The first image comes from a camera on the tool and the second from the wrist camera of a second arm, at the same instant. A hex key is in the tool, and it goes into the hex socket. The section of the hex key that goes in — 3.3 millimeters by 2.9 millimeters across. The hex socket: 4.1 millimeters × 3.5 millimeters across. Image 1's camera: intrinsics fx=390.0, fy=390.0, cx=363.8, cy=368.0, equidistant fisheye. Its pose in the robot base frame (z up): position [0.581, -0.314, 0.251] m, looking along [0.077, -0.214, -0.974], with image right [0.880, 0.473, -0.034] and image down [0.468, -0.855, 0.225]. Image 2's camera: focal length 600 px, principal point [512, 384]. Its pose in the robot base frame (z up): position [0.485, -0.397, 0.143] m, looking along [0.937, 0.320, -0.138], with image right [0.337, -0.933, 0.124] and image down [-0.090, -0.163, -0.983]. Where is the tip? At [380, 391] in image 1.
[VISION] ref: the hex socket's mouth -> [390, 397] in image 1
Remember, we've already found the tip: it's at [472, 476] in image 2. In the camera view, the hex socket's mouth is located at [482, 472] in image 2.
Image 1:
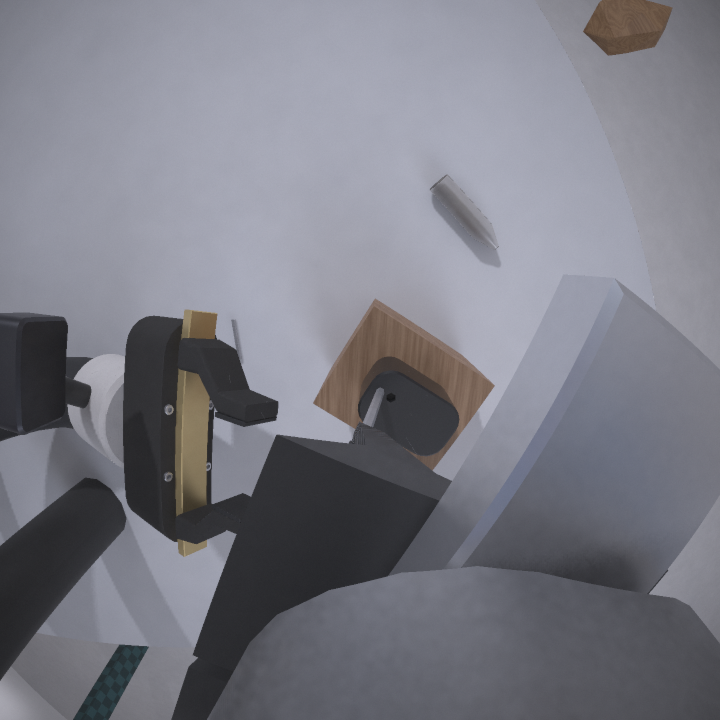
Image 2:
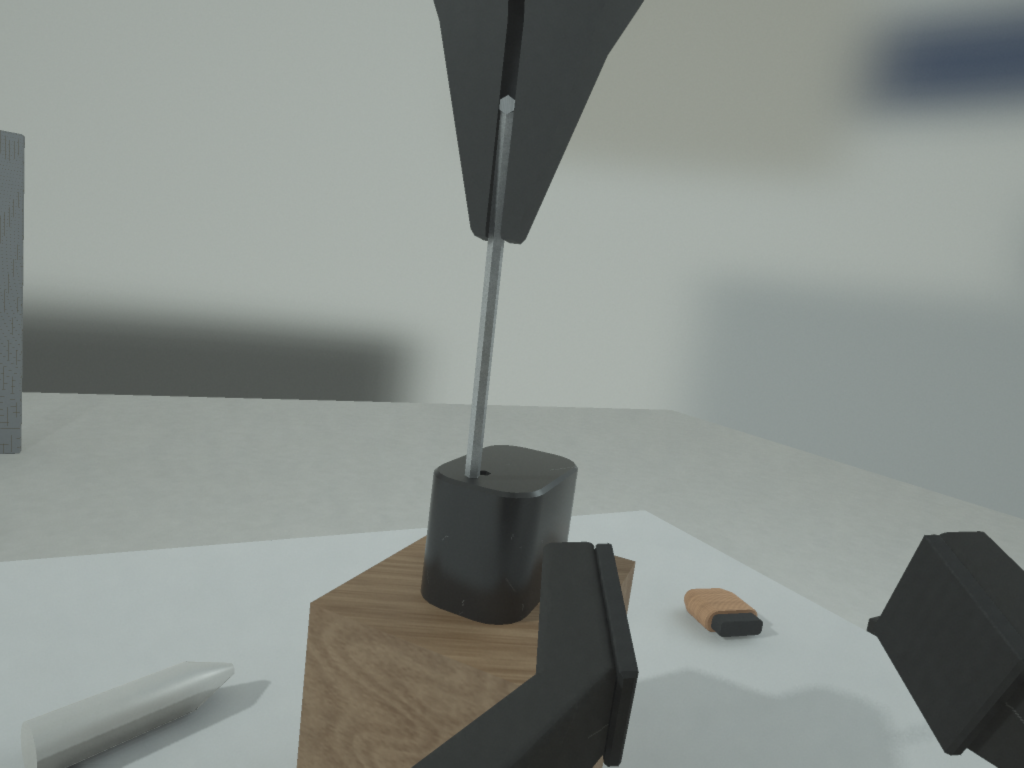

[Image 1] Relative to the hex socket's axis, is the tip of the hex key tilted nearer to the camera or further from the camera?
Further
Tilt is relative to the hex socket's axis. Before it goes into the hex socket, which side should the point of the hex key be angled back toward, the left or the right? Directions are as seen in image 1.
It should be angled back toward the left.
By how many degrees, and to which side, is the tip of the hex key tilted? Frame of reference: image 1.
6° to the right
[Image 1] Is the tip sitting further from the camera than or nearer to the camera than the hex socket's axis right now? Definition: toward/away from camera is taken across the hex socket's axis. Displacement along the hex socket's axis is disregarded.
Nearer
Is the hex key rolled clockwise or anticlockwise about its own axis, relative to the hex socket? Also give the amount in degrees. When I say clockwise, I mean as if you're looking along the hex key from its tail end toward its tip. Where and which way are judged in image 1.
Hard to tell from this view: somewhere between 7 degrees clockwise and 21 degrees anticlockwise. A closer look or another angle would help.
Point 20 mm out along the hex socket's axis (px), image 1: [392, 415]
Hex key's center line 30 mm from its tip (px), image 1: [371, 415]
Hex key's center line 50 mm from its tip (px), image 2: [496, 239]
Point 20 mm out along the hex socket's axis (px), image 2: [493, 384]
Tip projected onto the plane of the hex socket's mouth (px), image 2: [471, 477]
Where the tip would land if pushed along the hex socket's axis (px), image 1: [380, 391]
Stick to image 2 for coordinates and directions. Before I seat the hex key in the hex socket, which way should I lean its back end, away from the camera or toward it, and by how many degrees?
Away from the camera, by 6 degrees.
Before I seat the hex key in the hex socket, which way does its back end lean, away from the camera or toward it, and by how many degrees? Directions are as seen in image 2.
Toward the camera, by 6 degrees.
